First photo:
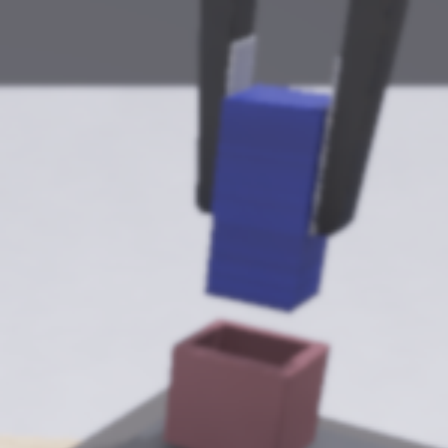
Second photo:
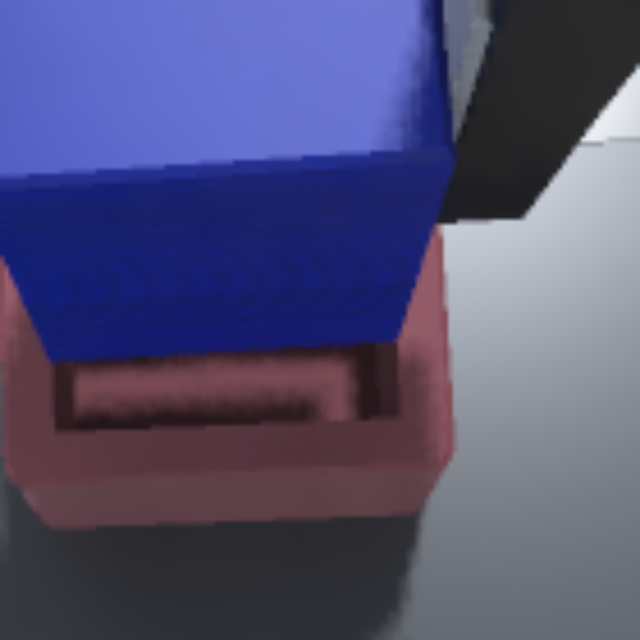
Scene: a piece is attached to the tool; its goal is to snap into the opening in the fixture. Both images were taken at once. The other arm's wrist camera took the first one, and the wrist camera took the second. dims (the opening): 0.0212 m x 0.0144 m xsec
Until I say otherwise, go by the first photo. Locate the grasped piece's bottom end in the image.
(261, 296)

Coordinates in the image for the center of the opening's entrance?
(251, 344)

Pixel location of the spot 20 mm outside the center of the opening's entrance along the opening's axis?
(264, 247)

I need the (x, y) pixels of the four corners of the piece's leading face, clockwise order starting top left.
(205, 296), (234, 279), (316, 296), (290, 314)

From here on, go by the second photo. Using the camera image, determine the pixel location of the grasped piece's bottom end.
(216, 243)

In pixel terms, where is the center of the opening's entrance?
(221, 310)

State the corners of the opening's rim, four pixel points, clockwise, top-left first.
(47, 206), (387, 189), (400, 418), (54, 432)

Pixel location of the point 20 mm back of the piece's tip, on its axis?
(210, 143)

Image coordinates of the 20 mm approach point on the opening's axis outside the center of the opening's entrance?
(216, 229)

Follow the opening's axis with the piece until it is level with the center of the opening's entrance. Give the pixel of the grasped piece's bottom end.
(218, 281)

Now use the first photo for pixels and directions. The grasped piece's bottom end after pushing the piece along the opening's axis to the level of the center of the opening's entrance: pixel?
(255, 341)

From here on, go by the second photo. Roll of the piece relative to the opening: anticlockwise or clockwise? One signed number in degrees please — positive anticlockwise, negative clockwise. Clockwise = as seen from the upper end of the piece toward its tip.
1

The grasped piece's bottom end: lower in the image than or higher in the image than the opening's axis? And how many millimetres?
1.9 mm higher

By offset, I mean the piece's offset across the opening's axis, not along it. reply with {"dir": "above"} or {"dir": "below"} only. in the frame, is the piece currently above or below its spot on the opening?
{"dir": "above"}

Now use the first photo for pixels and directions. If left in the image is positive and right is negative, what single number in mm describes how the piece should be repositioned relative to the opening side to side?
+0.7 mm
